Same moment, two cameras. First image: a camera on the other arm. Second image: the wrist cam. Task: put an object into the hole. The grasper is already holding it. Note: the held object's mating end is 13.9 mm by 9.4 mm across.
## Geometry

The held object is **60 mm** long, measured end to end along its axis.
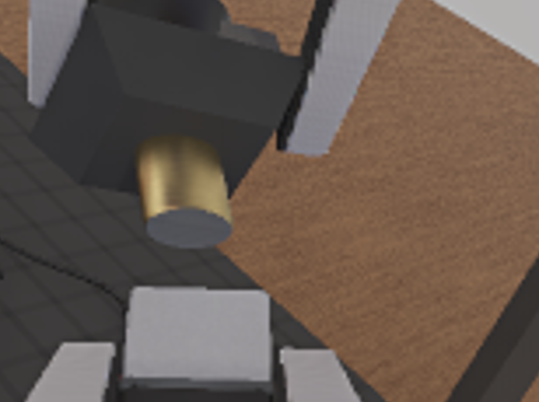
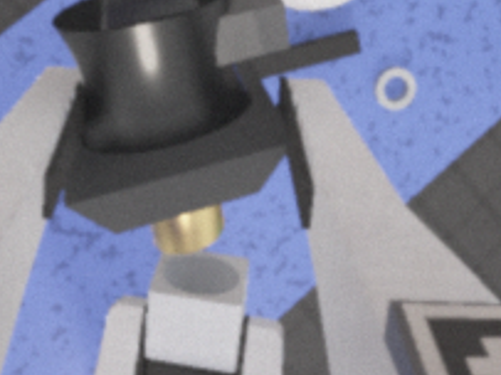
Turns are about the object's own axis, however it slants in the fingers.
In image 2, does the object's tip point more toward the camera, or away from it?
Away
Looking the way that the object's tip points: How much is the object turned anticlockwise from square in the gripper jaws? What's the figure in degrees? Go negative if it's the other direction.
+13
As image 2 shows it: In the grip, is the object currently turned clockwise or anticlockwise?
Anticlockwise
